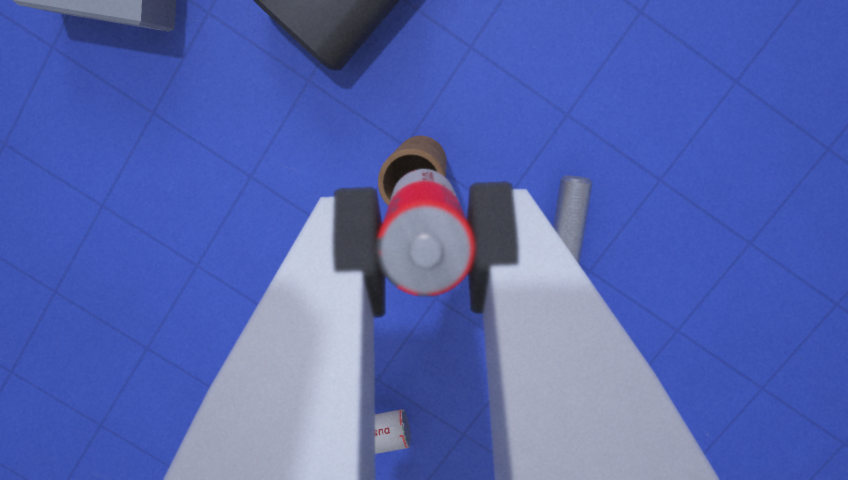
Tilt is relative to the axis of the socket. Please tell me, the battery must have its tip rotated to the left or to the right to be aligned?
To the right.

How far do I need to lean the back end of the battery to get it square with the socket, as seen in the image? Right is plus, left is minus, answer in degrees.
-3°

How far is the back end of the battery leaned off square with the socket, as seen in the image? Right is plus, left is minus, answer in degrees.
3°

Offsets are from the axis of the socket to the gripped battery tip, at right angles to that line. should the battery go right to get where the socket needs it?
no

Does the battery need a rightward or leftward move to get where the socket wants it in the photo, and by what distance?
Leftward, 5 mm

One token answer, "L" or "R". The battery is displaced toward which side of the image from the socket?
R
